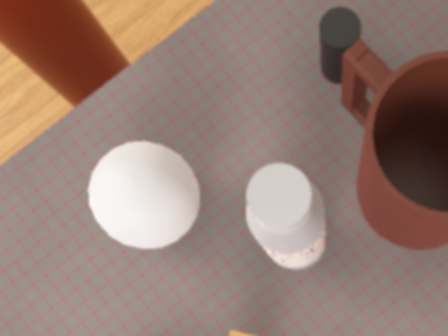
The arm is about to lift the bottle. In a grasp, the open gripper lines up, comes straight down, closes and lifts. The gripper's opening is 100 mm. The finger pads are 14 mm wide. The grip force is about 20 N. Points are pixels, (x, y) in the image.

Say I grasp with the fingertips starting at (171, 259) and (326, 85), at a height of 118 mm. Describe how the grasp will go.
The fingers miss it, and close on air.
